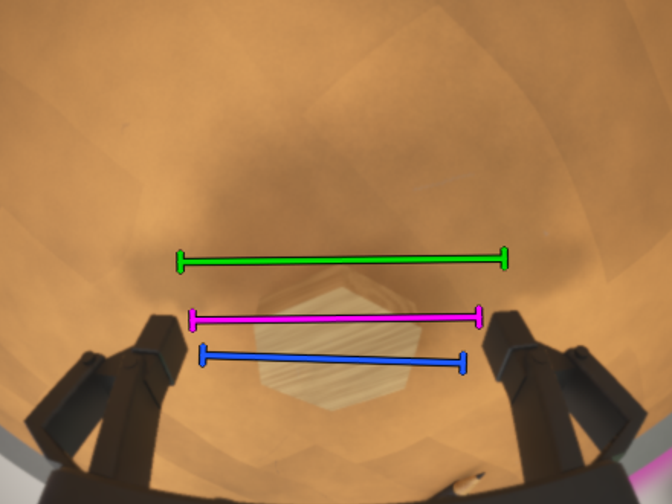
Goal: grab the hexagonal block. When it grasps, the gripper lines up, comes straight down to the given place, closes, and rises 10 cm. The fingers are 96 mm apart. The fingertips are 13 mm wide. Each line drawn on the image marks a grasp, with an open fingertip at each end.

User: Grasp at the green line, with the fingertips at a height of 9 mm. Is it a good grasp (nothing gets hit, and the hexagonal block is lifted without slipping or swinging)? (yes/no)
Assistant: no
